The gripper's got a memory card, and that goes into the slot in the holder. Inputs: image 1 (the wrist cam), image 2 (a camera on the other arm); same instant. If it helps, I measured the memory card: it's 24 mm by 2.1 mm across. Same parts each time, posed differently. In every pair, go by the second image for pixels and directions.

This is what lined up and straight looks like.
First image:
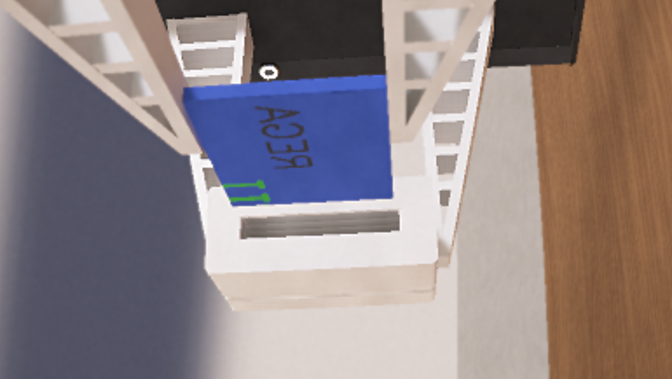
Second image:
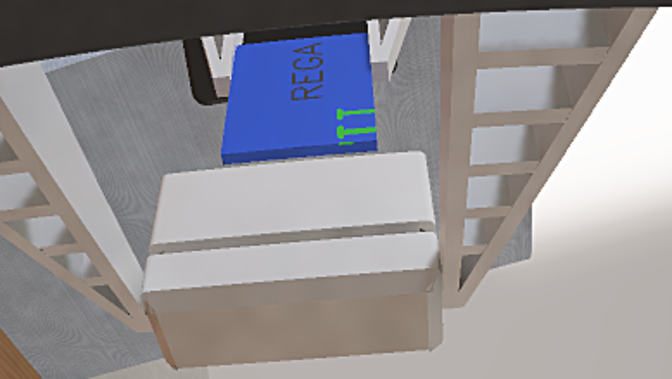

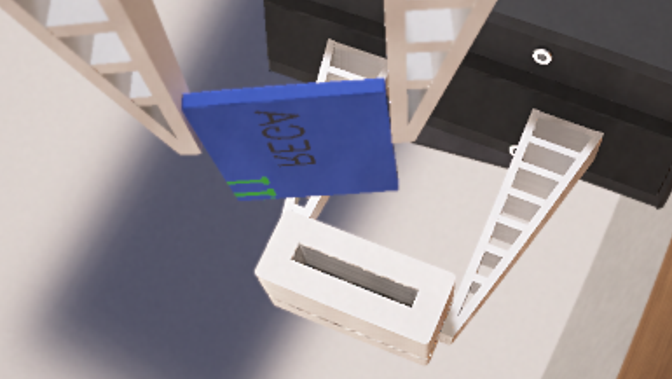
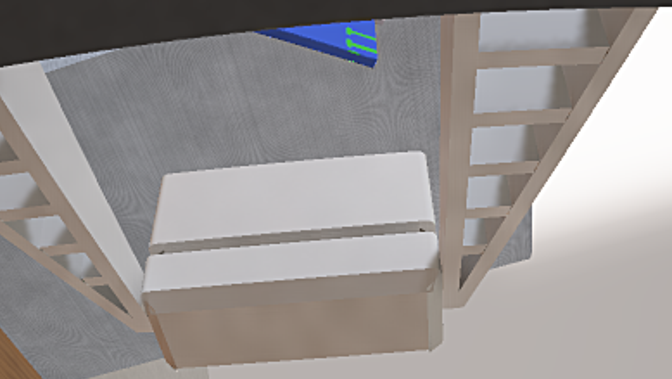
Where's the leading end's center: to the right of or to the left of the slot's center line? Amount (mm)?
2 mm right

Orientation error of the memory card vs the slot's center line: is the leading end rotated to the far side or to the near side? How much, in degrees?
2 degrees to the near side

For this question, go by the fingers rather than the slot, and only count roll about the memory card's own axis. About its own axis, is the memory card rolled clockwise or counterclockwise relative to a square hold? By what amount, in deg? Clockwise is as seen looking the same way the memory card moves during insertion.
0 degrees

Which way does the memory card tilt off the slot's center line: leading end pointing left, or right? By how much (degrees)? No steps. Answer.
1 degree left

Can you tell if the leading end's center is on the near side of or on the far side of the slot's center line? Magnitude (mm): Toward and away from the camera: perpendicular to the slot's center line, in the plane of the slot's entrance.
1 mm to the far side

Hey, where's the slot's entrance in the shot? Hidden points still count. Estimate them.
(297, 202)

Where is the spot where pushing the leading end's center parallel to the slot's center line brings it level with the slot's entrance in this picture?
(312, 205)

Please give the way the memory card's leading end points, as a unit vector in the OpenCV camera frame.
[0.04, 0.73, -0.69]

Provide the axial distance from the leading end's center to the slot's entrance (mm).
43

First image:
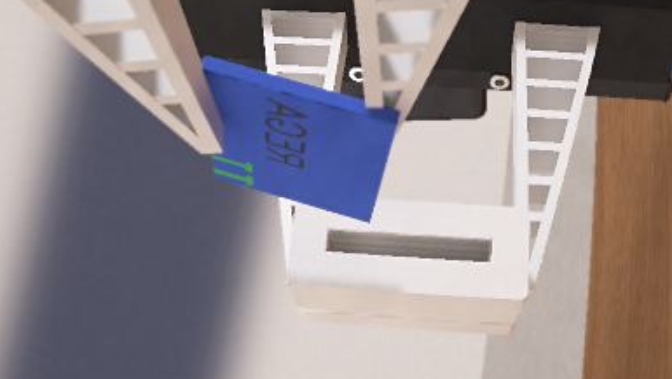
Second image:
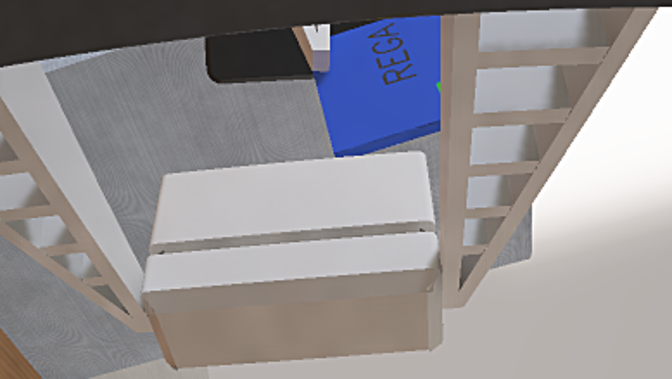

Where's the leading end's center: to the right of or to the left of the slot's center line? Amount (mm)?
17 mm right

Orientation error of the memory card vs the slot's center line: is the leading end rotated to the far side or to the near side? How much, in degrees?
0 degrees

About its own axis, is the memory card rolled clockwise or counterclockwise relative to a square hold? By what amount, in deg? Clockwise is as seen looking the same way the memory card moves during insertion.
18 degrees clockwise

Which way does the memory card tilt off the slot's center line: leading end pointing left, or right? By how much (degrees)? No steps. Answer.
8 degrees right

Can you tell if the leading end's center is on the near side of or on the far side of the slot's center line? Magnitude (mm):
4 mm to the near side

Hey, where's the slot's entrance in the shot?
(297, 202)

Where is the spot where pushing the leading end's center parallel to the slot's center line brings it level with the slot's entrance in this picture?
(418, 173)

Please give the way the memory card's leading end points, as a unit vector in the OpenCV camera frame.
[0.19, 0.73, -0.65]

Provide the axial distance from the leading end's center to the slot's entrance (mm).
9

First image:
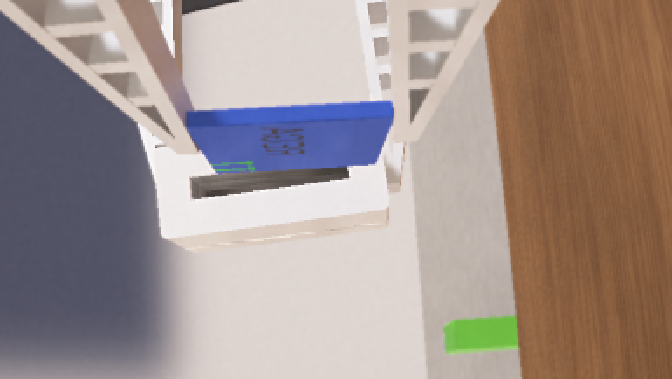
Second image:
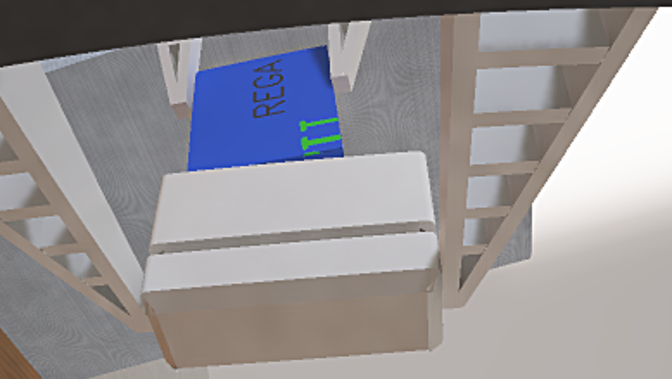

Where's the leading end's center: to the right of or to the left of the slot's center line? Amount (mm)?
5 mm left

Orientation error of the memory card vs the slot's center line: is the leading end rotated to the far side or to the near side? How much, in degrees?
3 degrees to the near side

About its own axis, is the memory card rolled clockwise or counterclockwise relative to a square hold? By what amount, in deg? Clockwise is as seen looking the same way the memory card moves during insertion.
1 degree counterclockwise

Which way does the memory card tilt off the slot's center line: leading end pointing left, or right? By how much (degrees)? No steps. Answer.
4 degrees right

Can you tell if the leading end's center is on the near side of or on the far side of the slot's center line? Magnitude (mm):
1 mm to the far side

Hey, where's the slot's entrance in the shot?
(297, 202)

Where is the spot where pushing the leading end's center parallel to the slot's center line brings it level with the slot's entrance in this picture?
(262, 205)

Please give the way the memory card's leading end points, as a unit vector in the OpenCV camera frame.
[0.11, 0.72, -0.69]

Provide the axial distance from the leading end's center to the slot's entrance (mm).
8

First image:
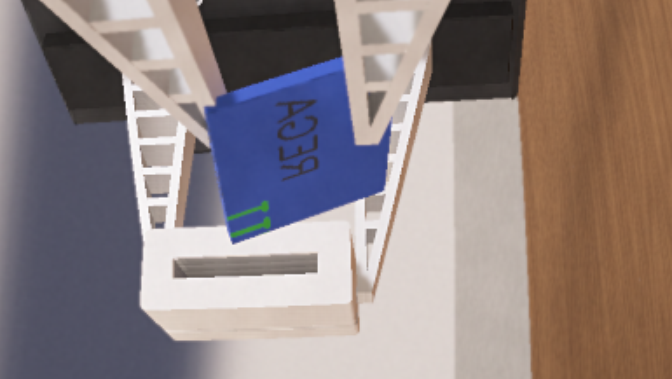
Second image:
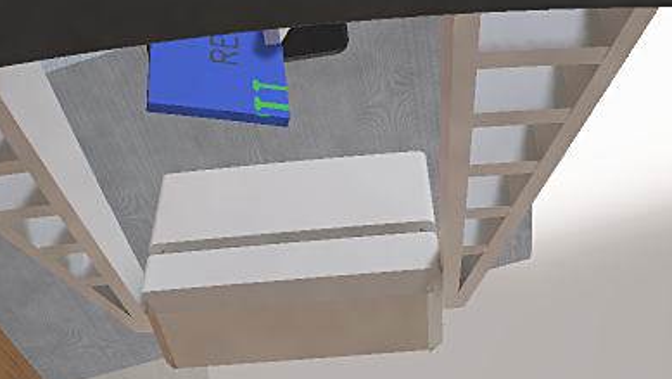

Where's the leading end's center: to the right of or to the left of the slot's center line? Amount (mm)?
13 mm left

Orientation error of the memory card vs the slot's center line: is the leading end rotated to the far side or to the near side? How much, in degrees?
6 degrees to the far side

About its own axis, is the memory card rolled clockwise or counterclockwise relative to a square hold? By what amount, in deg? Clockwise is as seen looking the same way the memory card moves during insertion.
22 degrees counterclockwise

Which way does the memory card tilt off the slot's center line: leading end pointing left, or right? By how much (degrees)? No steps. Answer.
7 degrees right

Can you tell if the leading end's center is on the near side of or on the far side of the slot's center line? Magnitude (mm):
3 mm to the far side

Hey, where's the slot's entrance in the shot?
(297, 202)

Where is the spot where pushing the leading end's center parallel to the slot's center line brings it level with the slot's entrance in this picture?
(205, 212)

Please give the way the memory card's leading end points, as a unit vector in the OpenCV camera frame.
[0.14, 0.82, -0.55]

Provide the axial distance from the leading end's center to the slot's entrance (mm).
24

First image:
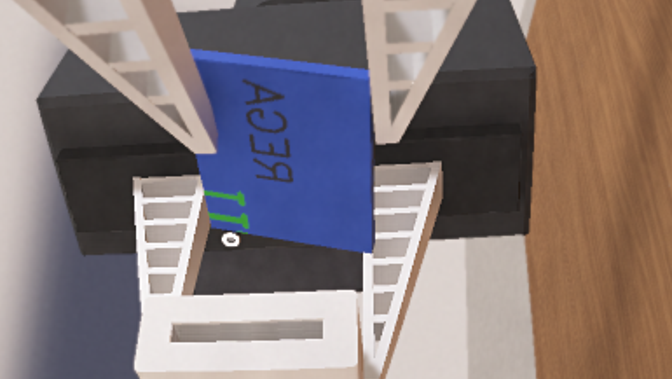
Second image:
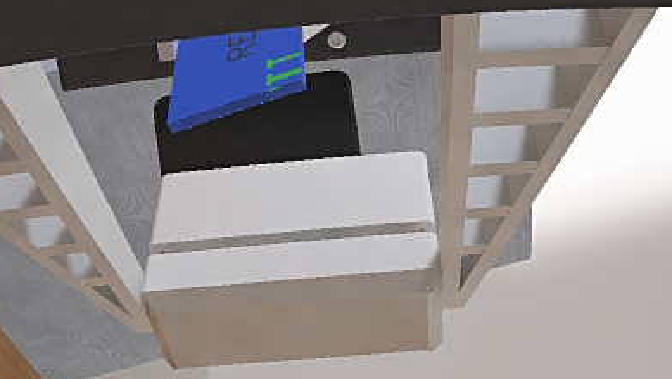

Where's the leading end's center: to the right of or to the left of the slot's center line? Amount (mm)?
11 mm left

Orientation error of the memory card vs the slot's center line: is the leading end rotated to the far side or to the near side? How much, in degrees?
1 degree to the far side

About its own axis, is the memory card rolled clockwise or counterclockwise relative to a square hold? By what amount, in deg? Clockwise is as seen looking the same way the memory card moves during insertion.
13 degrees clockwise

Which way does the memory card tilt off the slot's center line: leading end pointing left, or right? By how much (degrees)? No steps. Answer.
3 degrees right

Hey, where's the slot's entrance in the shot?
(297, 202)

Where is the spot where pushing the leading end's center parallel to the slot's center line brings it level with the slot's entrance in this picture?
(223, 203)

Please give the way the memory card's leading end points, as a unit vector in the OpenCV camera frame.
[0.09, 0.76, -0.64]

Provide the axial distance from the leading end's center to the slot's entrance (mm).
23
